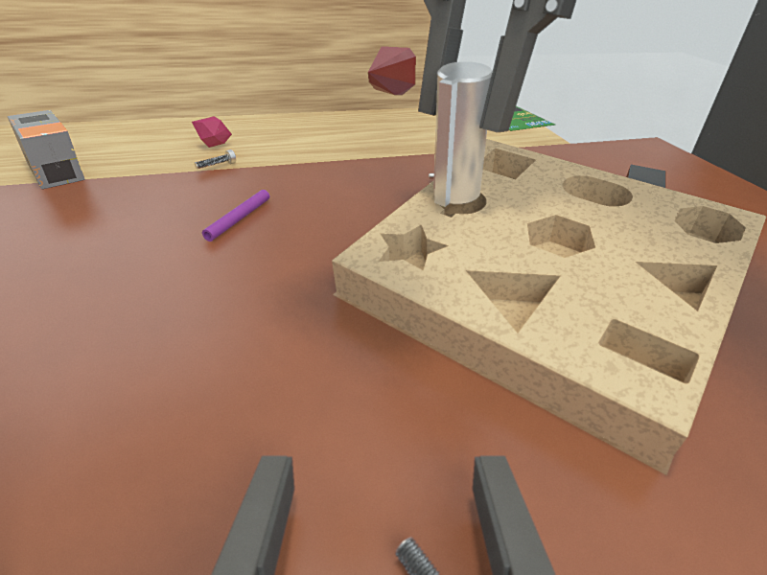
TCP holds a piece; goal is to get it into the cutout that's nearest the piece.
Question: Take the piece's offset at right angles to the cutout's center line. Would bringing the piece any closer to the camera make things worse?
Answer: No
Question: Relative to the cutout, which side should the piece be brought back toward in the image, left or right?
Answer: Right
